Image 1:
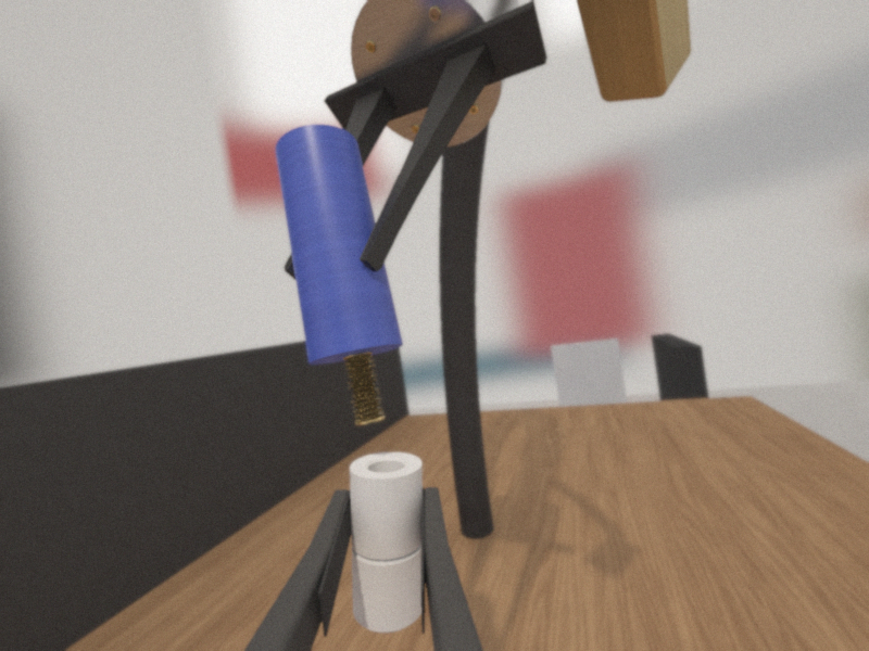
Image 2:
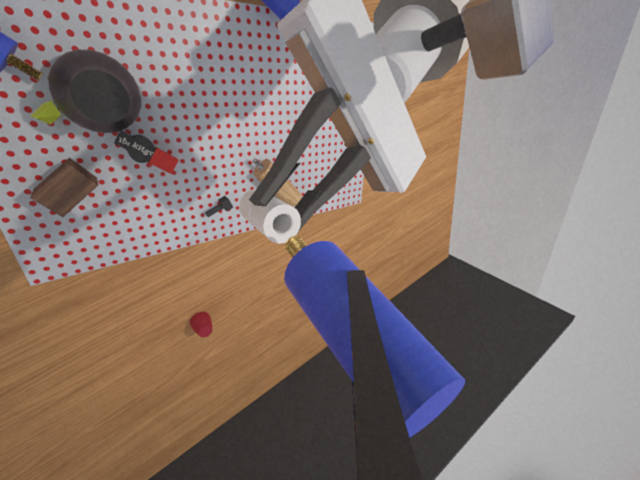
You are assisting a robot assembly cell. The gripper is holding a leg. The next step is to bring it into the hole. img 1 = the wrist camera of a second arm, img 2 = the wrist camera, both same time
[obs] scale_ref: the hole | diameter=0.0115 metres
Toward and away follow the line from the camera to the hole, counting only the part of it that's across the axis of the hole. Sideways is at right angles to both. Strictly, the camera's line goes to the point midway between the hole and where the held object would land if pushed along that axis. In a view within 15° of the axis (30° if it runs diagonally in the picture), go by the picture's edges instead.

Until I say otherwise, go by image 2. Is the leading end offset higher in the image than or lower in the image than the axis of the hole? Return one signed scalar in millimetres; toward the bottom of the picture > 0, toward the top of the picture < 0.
4.9
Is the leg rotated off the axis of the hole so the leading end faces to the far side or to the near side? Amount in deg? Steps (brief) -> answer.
Leading end at (293, 243)
50 mm back along its center line: (346, 308)
If it were straight, that would be at (348, 285)
The difference has a component of 14.2 px to the far side
At about 1.7 px/mm, that's 14.2 / 1.7 = 8.4 mm
Its back end leans asin(8.4 / 50) = 10° that way, so its leading end points to the near side
So: near side, 10°
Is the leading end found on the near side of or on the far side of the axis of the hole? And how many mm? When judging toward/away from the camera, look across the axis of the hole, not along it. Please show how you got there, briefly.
Image 2: leading end at (293, 243), hole at (282, 224)
Image 1: leading end at (370, 421), hole at (386, 464)
Let g be the gap along the axis, d the offset away from image 2's camera, and s the offset downward in image 2
s ≈ 4.9 mm
In image 2 it looks 10.1 mm out along the axis: 0.5 g + 0.87 d - 0.03 s = 10.1
In image 1 it looks 13.4 mm out along the axis: 0.94 g - 0.02 d + 0.35 s = 13.4
Solving: g = 12.5 mm, d = 4.6 mm
So: far side, 4.6 mm
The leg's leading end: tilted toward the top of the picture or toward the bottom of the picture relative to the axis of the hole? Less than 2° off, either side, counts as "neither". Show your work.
Leading end at (293, 243)
50 mm back along its center line: (346, 308)
If it were straight, that would be at (348, 285)
The difference has a component of 20.8 px toward the bottom of the picture
At about 2.48 px/mm, that's 20.8 / 2.48 = 8.4 mm
Its back end leans asin(8.4 / 50) = 10° that way, so its leading end points toward the top of the picture
So: up
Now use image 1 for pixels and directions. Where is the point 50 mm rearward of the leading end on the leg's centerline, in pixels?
(341, 274)
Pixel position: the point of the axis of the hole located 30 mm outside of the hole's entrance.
(384, 369)
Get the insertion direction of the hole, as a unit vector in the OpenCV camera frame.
[0.02, 1.00, 0.01]
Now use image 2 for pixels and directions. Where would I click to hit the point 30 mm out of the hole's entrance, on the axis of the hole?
(308, 242)
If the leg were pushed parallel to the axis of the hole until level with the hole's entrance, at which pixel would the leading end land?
(283, 235)
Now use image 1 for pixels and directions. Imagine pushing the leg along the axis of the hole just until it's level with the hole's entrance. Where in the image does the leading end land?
(371, 460)
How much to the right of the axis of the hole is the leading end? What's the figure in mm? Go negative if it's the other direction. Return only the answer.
-4.7
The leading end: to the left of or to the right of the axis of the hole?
left
